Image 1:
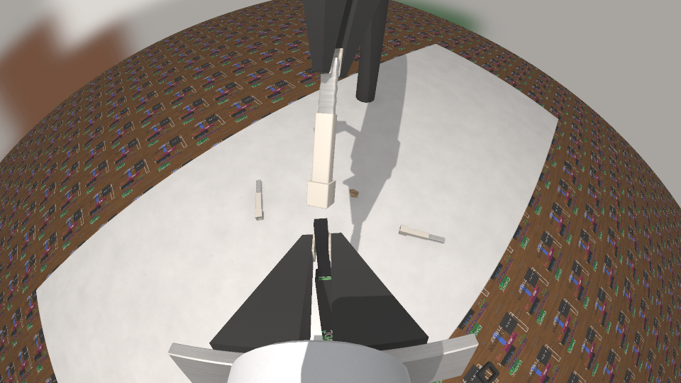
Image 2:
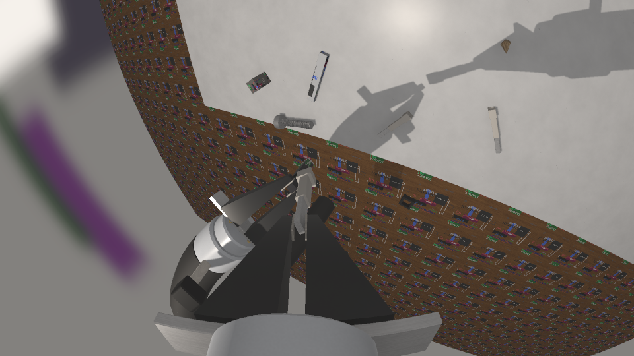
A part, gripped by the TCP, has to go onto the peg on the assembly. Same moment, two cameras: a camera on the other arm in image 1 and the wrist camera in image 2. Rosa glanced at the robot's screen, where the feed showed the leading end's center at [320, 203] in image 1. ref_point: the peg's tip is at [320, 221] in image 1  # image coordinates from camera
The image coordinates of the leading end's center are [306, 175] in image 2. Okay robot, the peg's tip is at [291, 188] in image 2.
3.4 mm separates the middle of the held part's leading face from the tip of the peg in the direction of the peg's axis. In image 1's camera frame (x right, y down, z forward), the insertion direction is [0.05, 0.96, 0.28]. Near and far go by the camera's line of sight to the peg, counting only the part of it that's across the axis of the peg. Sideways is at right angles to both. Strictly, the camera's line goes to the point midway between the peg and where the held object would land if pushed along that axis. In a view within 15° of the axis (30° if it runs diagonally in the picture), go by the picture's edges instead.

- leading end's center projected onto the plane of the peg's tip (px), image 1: [320, 208]
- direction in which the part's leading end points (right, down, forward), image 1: [-0.08, 0.96, 0.27]
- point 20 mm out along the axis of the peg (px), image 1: [318, 189]
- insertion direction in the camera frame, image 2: [0.10, -0.26, 0.96]
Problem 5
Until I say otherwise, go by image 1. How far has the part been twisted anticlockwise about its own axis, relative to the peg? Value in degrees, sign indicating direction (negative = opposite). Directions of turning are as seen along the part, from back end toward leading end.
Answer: -21
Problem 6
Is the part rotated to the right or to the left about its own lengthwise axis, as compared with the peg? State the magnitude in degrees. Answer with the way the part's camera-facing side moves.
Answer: left, 21°
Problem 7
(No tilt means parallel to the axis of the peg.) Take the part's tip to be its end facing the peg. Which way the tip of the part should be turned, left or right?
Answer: It should be turned to the right.
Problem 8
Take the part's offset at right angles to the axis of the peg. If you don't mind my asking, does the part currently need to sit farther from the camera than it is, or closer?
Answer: closer
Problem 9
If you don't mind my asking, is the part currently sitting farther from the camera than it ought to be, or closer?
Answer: farther
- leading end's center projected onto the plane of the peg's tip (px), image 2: [307, 175]
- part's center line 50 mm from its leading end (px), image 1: [325, 130]
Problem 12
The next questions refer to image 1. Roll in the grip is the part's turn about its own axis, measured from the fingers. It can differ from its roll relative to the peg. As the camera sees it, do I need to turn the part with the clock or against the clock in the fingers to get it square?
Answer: with
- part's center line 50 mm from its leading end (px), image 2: [303, 196]
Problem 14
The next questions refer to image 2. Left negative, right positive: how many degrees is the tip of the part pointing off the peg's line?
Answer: -7°
